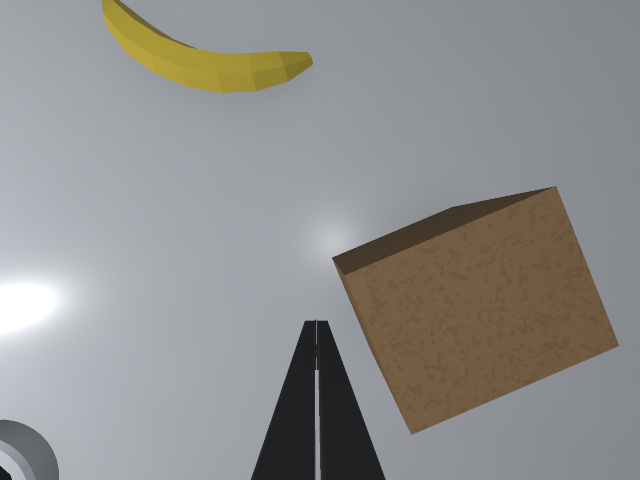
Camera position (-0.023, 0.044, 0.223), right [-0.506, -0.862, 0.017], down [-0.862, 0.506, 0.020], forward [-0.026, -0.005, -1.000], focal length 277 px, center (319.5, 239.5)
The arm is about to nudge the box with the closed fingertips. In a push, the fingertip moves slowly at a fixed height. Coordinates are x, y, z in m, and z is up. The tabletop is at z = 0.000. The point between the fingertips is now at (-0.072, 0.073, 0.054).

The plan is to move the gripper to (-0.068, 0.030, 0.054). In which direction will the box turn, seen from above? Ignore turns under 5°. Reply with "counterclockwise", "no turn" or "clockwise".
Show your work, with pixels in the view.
The push goes from (316, 327) to (372, 287).
In the view, it goes mostly right.
The center of mass is at (437, 290). Projected to the push's height, it's at (441, 291).
The push's line passes above the center of mass.
Pushing right, above the center of mass, turns it clockwise.
Answer: clockwise

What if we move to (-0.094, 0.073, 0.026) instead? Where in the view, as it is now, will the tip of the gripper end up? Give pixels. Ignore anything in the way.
(331, 340)

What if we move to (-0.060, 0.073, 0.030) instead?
(306, 301)
